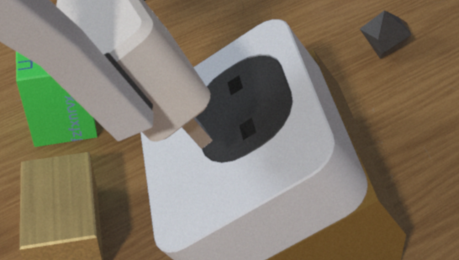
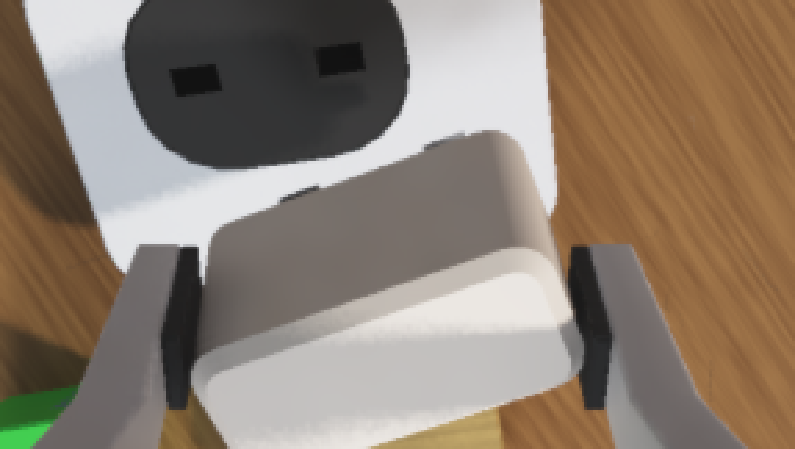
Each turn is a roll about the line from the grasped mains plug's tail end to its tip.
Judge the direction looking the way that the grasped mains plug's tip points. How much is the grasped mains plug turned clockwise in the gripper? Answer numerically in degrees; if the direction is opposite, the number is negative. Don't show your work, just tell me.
-22

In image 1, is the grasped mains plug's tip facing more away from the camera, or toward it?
Away
